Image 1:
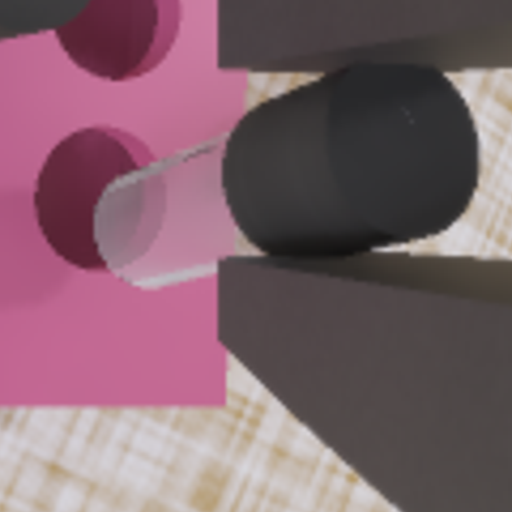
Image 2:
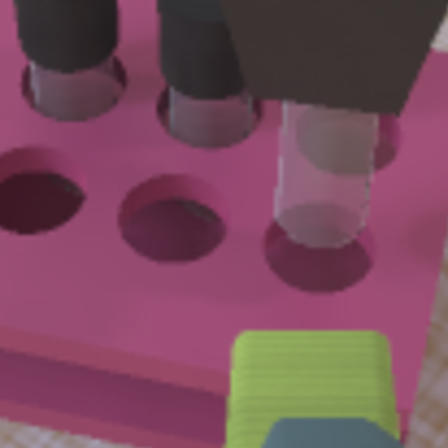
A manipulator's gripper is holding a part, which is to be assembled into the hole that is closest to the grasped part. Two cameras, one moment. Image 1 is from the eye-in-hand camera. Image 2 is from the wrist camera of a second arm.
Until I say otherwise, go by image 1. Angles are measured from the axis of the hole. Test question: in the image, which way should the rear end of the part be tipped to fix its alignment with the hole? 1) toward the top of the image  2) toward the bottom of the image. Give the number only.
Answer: 2

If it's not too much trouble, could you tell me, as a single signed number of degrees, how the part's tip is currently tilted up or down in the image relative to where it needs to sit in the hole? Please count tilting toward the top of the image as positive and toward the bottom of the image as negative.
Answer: -10°
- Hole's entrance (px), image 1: (102, 198)
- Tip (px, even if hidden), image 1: (143, 230)
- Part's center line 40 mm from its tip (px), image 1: (397, 147)
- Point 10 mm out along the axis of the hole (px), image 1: (148, 201)
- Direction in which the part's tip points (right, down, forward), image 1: [-0.55, 0.17, 0.82]
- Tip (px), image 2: (320, 220)
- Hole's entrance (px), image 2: (319, 246)
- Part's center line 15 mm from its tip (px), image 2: (329, 122)
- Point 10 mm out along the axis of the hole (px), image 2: (324, 197)
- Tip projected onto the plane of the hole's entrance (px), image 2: (316, 264)
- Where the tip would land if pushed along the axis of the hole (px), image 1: (101, 226)

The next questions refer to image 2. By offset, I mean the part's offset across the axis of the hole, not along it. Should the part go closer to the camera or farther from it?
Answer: Farther

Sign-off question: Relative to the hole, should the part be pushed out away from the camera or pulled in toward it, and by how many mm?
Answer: Out away from the camera, 2.7 mm
